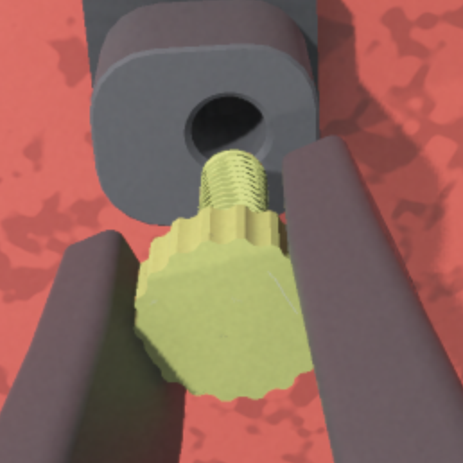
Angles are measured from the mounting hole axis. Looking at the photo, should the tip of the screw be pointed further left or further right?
It should be pointed further left.
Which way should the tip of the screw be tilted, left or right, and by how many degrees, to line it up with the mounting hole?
Left, 2 degrees
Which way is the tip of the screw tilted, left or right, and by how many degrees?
Right, 2 degrees
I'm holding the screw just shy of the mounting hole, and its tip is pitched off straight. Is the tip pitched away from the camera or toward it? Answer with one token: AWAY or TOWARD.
TOWARD
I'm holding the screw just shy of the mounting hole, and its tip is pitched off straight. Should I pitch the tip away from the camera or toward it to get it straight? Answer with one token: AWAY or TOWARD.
AWAY
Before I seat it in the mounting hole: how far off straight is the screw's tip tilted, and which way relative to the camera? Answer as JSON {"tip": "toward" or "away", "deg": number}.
{"tip": "toward", "deg": 2}
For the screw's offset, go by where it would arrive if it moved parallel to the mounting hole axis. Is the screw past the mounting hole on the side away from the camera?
Yes
